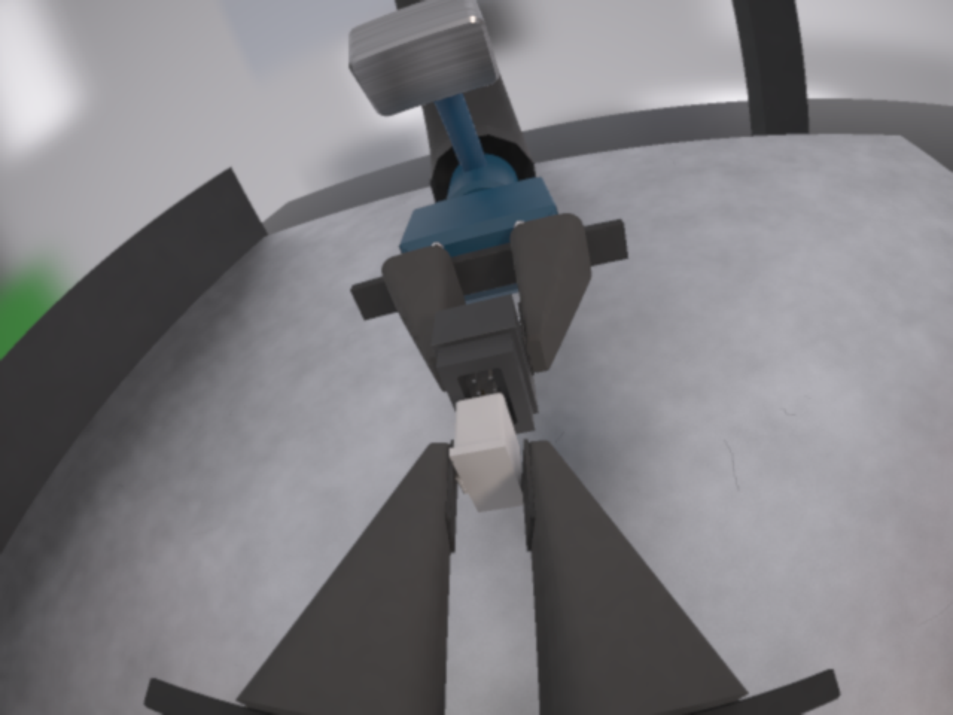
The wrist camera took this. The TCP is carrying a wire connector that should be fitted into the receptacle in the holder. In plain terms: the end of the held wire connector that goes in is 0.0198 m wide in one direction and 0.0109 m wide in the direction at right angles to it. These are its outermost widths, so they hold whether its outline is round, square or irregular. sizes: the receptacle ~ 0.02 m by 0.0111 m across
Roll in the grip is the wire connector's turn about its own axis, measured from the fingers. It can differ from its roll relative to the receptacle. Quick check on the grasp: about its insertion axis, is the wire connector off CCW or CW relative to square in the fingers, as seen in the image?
CCW
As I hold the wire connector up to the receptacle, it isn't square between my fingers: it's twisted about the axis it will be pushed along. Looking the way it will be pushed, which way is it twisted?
Counterclockwise
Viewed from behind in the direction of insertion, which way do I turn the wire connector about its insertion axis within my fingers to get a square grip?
Clockwise
